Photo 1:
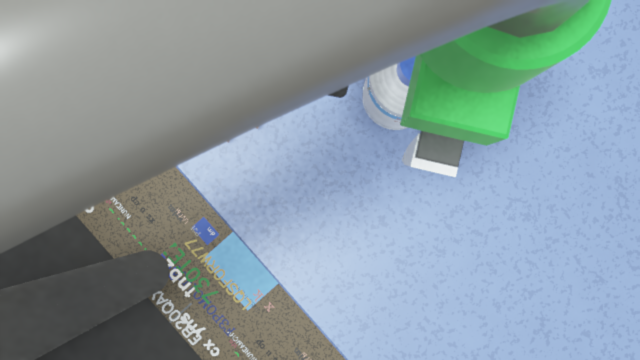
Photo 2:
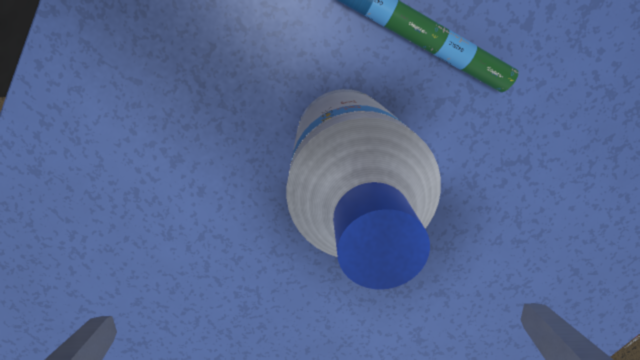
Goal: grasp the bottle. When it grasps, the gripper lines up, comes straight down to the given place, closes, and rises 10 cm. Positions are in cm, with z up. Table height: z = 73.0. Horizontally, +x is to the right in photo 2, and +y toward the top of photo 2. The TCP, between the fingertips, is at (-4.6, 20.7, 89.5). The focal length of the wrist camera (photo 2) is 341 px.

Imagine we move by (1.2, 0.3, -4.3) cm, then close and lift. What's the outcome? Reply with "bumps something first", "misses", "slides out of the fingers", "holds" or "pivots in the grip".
holds
